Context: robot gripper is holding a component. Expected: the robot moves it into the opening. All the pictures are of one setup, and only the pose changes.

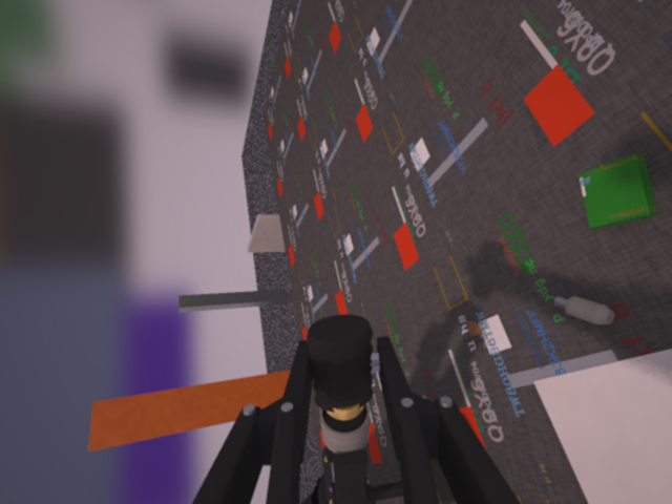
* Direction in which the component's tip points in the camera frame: [0.06, 0.86, 0.50]

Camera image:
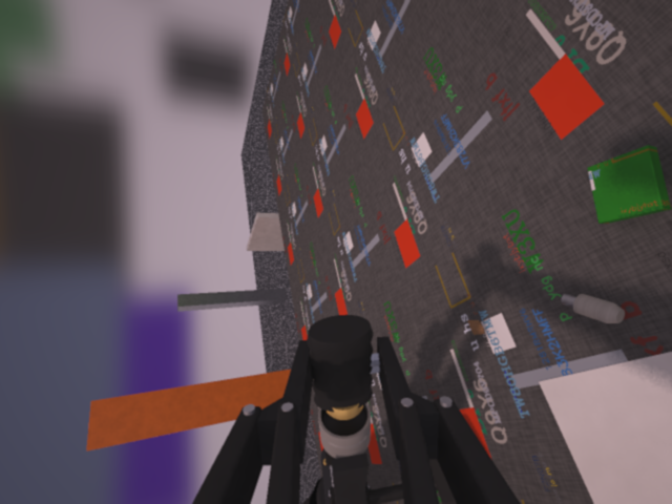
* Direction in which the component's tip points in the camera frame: [0.05, 0.86, 0.51]

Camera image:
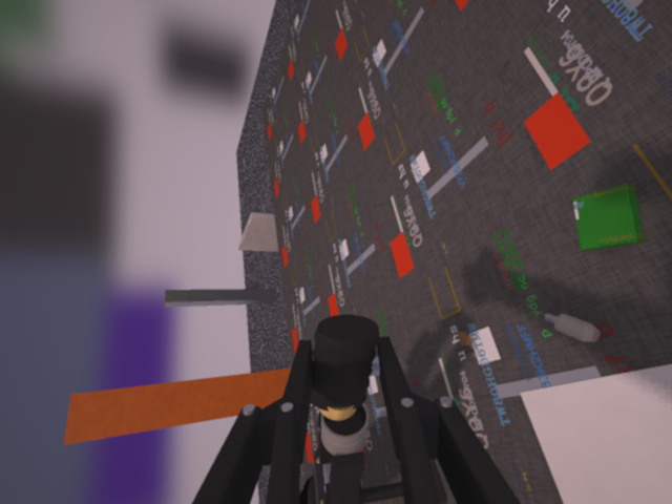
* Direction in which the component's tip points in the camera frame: [-0.10, 0.87, 0.49]

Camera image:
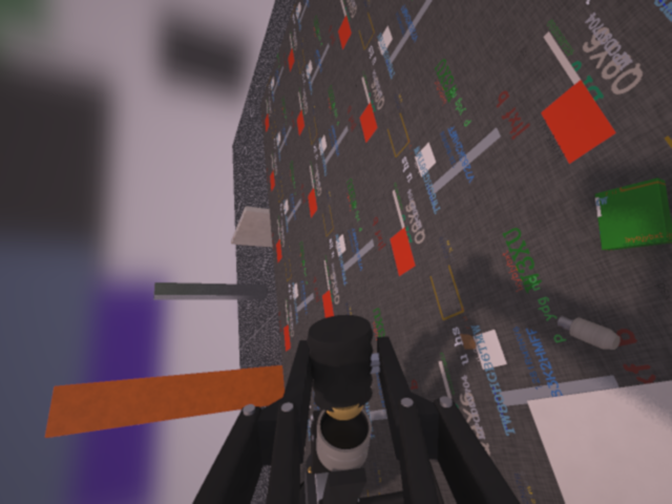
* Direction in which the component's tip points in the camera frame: [0.05, 0.86, 0.51]

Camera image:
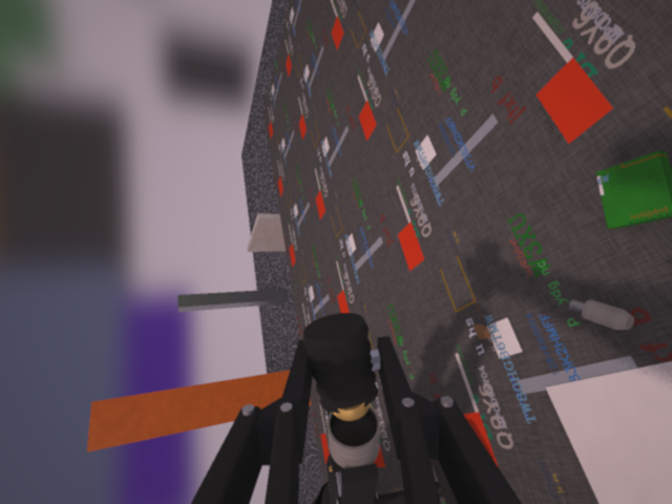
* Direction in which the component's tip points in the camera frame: [0.16, 0.87, 0.46]

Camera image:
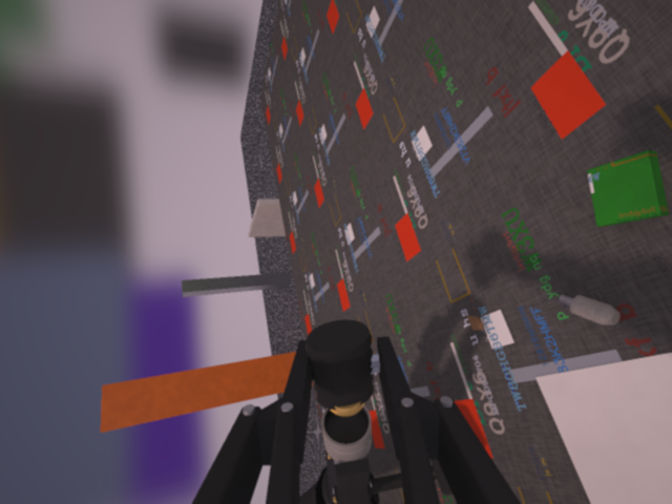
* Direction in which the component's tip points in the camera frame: [0.08, 0.79, 0.61]

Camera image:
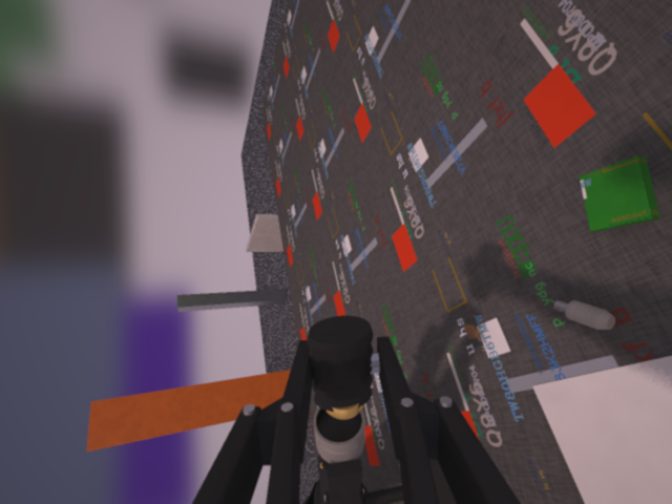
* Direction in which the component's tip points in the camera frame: [0.04, 0.85, 0.53]

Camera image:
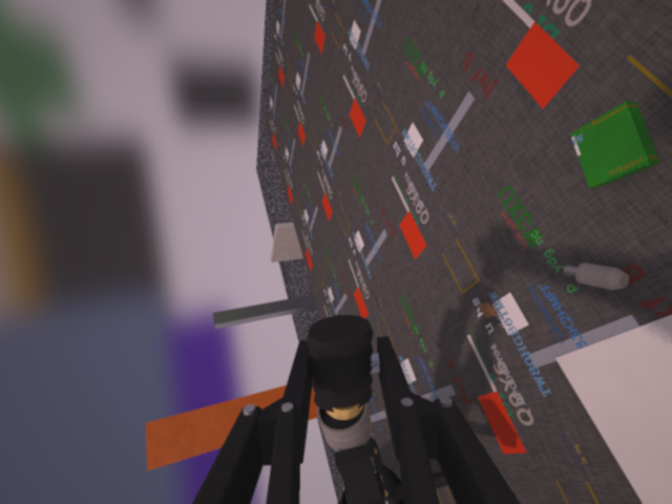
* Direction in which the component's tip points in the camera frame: [0.05, 0.86, 0.51]
